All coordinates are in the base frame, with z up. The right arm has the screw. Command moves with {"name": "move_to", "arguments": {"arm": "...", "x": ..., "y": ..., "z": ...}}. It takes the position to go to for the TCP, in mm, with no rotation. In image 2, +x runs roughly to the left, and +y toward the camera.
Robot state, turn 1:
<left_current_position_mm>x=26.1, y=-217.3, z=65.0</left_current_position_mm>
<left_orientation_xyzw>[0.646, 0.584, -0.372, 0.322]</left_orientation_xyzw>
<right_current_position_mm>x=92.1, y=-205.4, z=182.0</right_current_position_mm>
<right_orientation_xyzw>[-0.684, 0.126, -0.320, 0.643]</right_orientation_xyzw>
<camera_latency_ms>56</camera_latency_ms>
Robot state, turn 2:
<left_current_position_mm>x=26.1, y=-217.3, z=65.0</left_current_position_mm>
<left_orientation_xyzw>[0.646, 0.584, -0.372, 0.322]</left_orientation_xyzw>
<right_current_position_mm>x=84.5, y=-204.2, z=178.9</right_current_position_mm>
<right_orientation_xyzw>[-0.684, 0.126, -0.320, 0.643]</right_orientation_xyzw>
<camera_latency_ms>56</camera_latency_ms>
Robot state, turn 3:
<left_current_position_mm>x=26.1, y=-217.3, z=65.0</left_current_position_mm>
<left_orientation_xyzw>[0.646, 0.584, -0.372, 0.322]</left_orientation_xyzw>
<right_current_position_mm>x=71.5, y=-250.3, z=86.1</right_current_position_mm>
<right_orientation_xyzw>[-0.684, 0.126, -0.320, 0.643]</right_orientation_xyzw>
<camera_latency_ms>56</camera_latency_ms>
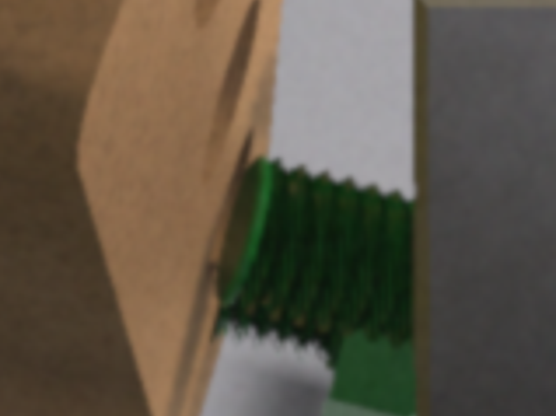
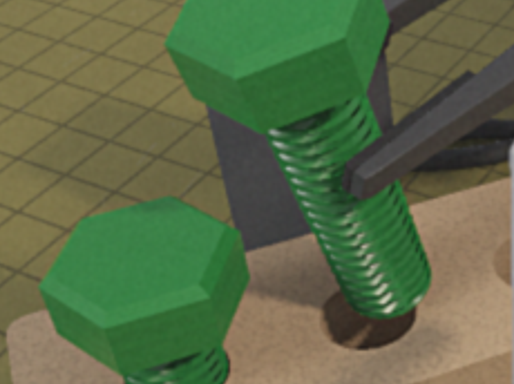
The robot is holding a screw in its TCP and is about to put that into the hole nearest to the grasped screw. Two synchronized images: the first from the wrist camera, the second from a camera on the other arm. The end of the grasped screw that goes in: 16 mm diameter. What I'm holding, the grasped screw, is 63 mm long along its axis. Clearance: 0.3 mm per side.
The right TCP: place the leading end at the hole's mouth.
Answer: {"name": "move_to", "arguments": {"arm": "right", "x": 75.1, "y": -244.9, "z": 84.4}}
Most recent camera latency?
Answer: 56 ms
